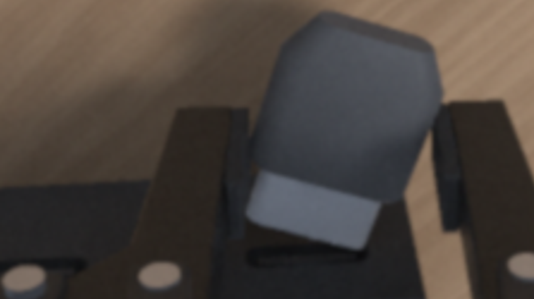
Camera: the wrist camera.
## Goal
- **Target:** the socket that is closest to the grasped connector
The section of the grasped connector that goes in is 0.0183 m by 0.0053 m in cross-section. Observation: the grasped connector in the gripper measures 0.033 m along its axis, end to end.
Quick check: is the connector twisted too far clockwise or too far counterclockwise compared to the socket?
clockwise
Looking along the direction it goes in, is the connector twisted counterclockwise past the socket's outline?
No.
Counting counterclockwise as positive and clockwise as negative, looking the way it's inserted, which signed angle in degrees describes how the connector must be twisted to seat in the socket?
3°
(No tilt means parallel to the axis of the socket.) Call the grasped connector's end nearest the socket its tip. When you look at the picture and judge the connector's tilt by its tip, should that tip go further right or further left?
The tip should go further right.
